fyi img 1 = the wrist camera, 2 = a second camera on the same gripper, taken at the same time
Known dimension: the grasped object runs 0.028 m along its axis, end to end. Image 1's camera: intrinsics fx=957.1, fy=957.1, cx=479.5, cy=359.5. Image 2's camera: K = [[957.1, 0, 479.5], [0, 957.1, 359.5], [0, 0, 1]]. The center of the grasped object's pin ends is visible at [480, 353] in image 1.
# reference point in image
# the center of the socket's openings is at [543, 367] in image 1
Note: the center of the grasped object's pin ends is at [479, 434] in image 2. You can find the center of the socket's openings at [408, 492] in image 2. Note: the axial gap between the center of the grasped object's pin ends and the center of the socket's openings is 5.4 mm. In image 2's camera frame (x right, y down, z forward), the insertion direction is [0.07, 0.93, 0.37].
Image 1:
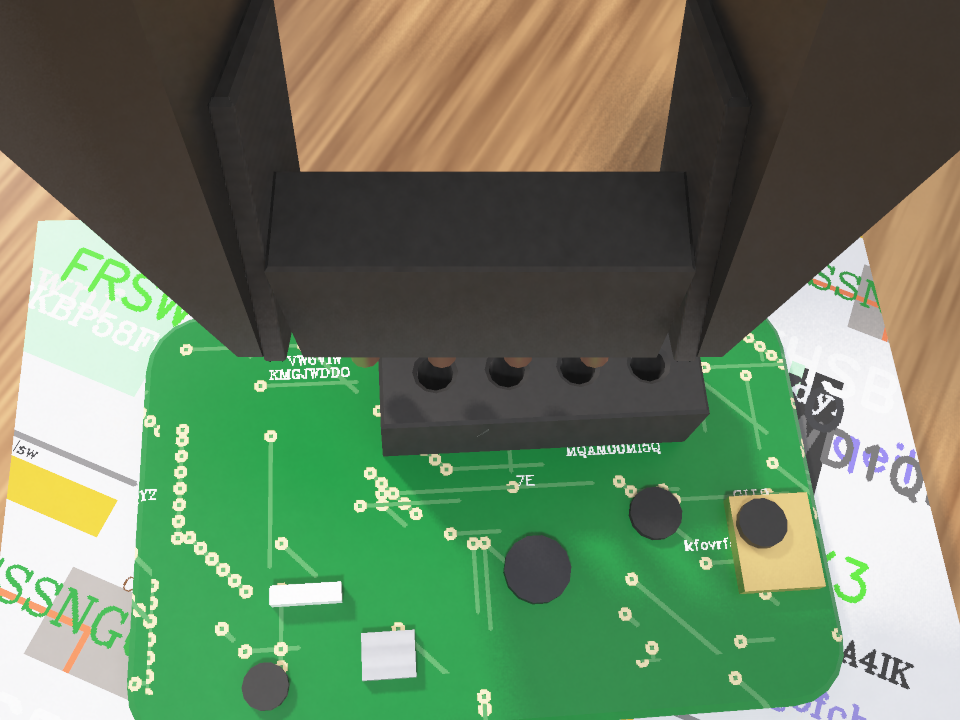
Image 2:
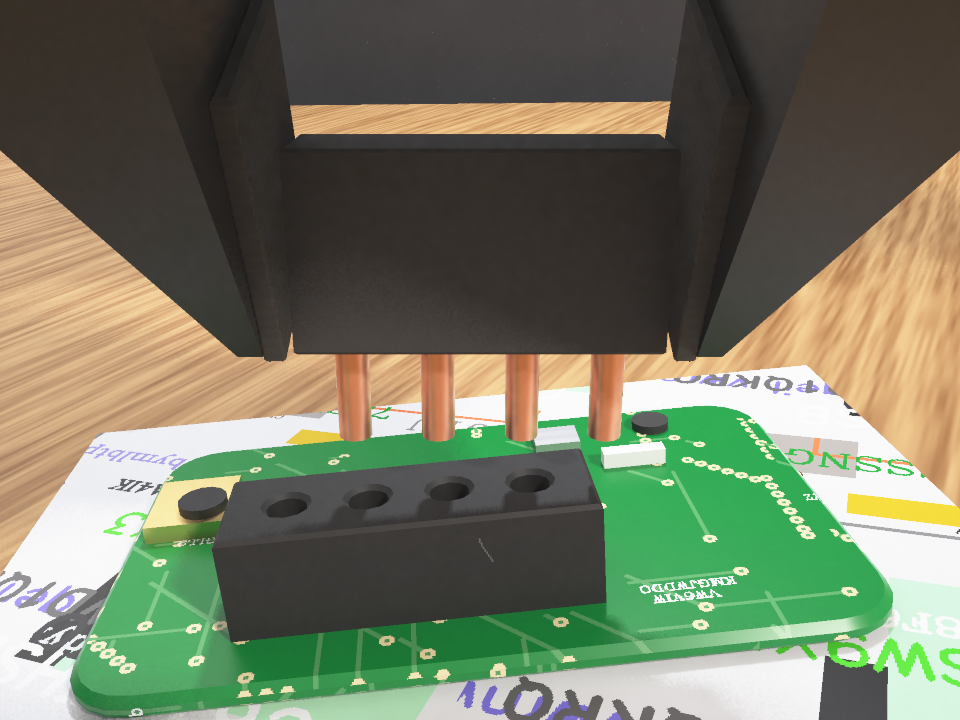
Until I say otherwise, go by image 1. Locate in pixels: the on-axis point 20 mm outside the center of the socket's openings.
[572, 287]
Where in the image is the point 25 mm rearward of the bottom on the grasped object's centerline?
[480, 237]
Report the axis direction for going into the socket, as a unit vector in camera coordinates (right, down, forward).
[-0.07, 0.38, 0.92]
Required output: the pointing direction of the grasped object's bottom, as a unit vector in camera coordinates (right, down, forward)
[0.00, 0.37, 0.93]
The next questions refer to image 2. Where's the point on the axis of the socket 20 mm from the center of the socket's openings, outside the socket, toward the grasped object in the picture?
[386, 298]
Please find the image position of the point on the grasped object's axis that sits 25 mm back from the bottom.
[479, 175]
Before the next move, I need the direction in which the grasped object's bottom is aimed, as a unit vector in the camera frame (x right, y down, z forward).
[0.00, 0.93, 0.36]
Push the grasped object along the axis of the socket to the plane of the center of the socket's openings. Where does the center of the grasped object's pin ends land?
[483, 483]
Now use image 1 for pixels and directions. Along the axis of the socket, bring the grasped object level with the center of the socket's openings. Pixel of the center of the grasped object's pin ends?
[476, 372]
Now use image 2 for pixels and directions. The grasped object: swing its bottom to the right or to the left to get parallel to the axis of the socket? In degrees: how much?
right, 4°
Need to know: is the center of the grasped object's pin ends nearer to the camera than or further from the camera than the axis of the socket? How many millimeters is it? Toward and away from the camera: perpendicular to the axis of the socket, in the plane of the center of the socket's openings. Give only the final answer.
further, 0.2 mm
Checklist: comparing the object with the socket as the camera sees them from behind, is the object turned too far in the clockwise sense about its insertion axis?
Yes
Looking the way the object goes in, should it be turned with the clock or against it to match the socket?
Against it
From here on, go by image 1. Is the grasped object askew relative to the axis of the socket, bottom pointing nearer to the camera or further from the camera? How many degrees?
further, 1°
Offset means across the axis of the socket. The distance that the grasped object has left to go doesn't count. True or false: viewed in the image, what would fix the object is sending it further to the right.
True
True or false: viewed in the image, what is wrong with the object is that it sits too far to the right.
False
